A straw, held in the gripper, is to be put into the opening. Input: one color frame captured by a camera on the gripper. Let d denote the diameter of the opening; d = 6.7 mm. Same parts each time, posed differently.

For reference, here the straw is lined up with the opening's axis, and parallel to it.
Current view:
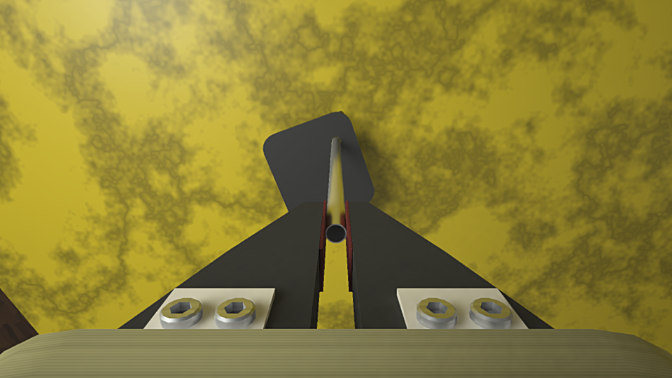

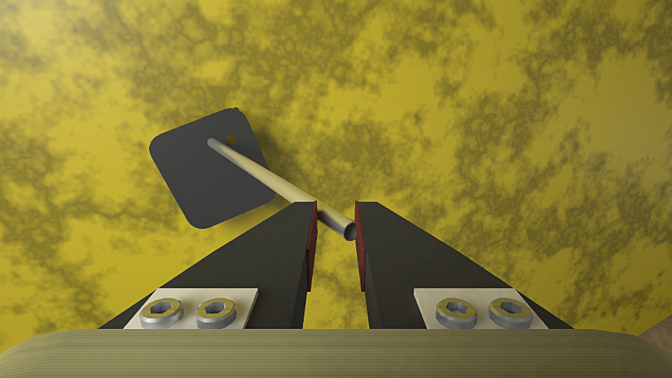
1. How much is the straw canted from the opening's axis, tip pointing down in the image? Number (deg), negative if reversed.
-0.7
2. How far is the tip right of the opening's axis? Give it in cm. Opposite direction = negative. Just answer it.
-1.19
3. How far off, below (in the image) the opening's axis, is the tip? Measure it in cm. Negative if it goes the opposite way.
0.01
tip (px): (212, 142)

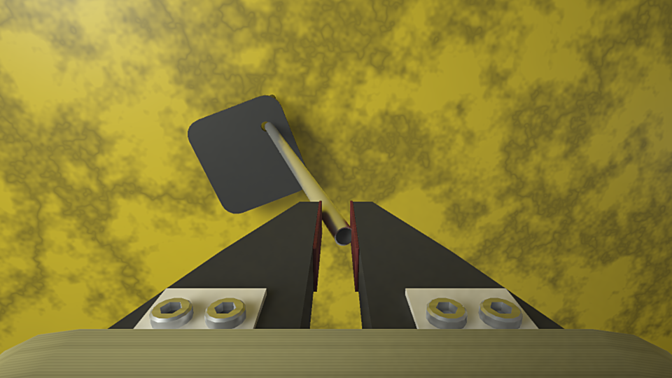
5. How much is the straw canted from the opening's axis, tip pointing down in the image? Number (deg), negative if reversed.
-2.8
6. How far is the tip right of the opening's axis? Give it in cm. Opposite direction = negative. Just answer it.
0.22
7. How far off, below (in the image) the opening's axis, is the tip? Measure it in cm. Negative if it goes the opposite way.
0.00
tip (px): (269, 126)

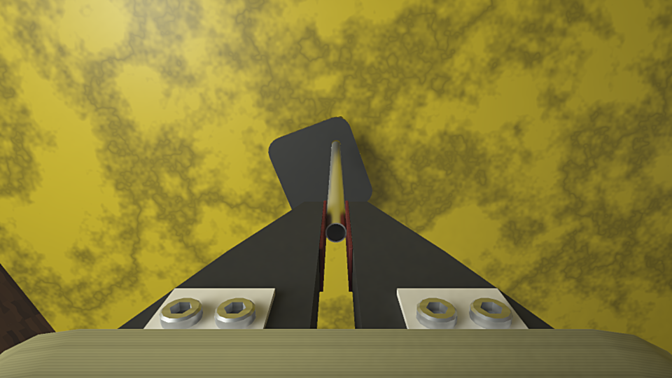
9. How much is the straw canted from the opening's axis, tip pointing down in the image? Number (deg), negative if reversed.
0.0
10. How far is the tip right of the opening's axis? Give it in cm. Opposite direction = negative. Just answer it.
-0.01
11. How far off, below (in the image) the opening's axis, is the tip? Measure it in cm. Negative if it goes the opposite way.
-0.22
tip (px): (336, 145)
